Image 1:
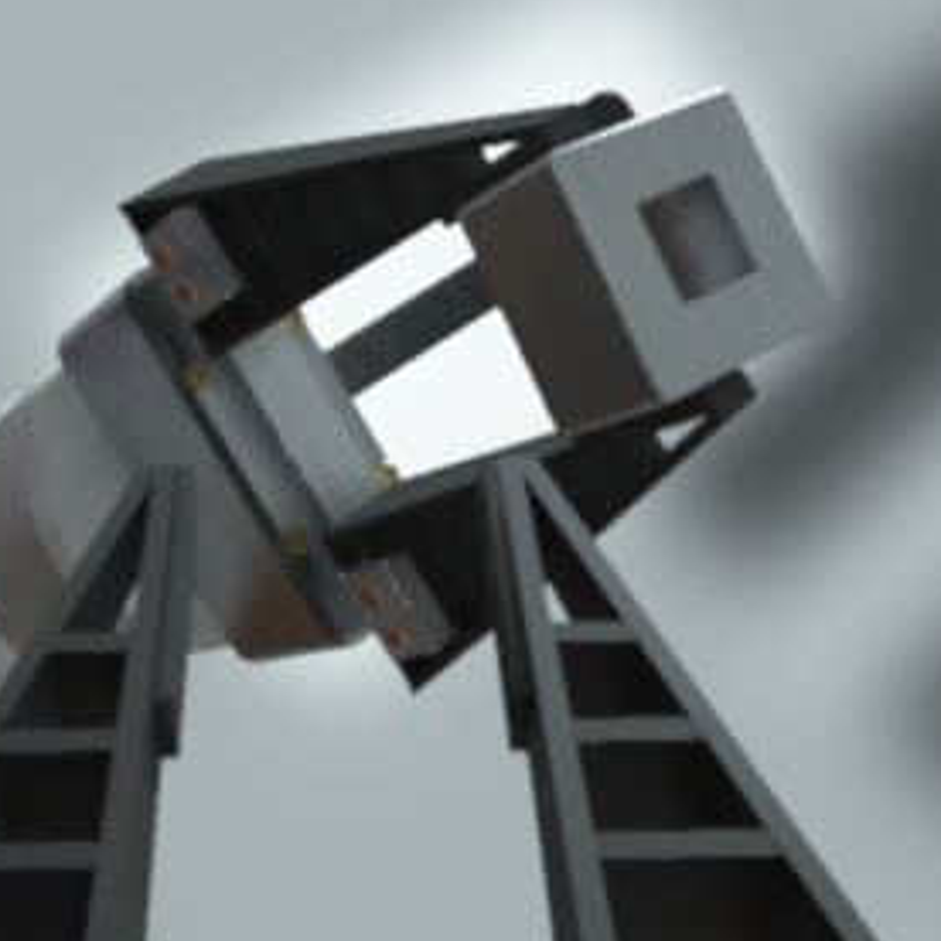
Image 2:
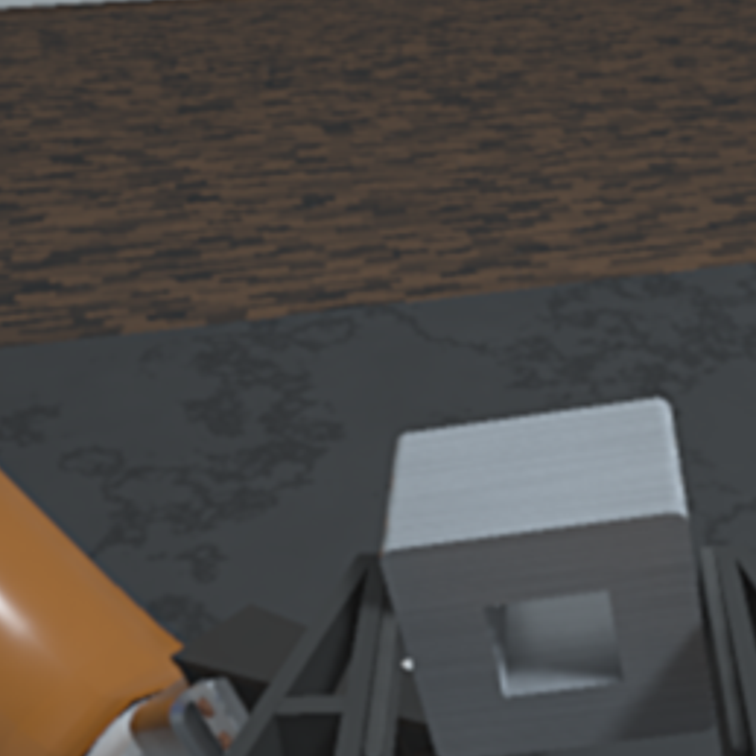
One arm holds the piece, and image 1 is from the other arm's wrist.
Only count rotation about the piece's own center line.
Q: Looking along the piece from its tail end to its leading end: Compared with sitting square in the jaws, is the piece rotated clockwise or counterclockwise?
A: counterclockwise
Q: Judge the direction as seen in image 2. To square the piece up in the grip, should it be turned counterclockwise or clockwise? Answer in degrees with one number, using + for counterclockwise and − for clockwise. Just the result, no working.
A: -8.0
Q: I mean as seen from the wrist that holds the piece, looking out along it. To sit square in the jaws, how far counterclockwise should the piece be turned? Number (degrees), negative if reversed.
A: -8.0
